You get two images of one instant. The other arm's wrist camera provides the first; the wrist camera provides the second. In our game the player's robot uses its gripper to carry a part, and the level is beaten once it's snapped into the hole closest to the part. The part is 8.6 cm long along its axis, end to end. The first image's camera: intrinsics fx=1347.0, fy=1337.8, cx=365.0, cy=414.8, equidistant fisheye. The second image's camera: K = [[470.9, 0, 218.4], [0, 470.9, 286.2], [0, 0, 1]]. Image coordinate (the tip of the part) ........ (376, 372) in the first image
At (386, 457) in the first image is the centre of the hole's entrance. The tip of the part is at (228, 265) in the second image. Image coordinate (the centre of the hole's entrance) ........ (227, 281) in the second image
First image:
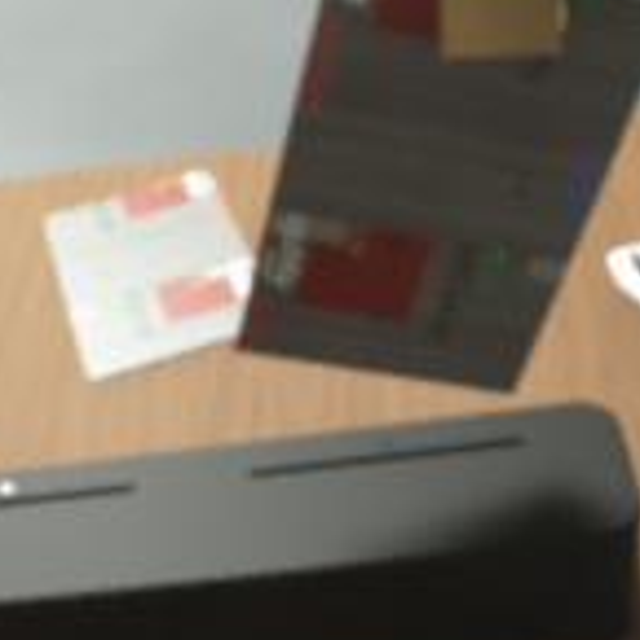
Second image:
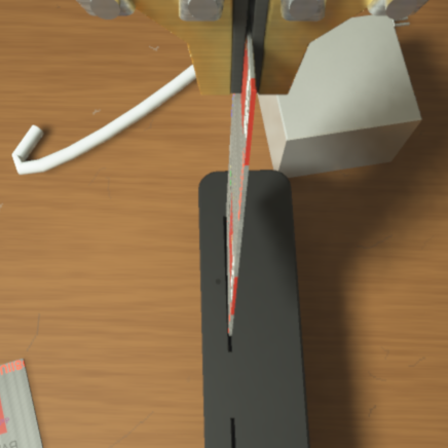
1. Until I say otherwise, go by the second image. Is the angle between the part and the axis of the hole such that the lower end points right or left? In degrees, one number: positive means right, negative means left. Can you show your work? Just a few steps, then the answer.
Lower end at (228, 265)
50 mm back along its center line: (236, 151)
If it were straight, that would be at (233, 208)
The difference has a component of 4.3 px right
At about 4.05 px/mm, that's 4.3 / 4.05 = 1.1 mm
Its upper end leans asin(1.1 / 50) = 1° that way, so its lower end points left
Answer: -1
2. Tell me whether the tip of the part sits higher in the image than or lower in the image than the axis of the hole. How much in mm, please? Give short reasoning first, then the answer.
Lower end at (228, 265), hole at (227, 281)
Gap along the axis ≈ 22.5 mm
Pushed straight in, it lands at (227, 280)
Its miss has a component of 0.5 px up in the image
Scale that way ≈ 2.49 px/mm
Offset = 0.5 / 2.49 = 0.2 mm
Answer: higher, 0.2 mm
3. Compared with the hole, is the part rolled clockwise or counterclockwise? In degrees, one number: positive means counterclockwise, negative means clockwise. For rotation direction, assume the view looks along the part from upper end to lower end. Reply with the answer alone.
-2
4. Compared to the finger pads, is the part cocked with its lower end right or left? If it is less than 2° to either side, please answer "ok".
ok
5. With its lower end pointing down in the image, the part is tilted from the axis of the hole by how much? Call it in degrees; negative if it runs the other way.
+20
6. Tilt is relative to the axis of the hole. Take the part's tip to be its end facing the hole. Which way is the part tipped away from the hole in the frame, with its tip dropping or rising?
dropping
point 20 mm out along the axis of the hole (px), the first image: (376, 382)
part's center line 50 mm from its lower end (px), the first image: (449, 154)
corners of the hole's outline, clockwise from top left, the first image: (255, 470), (517, 439), (518, 443), (255, 475)
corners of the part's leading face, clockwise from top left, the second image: (226, 209), (229, 209), (231, 331), (228, 331)
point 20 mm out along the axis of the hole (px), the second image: (228, 267)
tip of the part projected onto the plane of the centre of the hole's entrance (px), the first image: (387, 457)
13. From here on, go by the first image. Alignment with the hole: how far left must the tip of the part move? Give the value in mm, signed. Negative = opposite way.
+0.2
